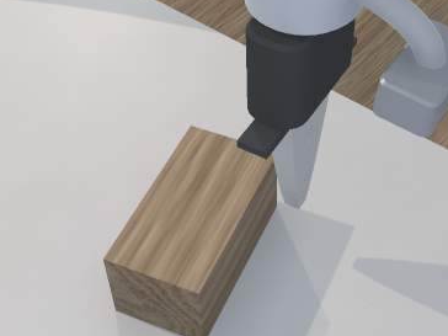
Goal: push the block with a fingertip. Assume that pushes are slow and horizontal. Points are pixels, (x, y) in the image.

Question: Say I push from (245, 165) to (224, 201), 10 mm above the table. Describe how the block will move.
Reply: It slides along with almost no turn.
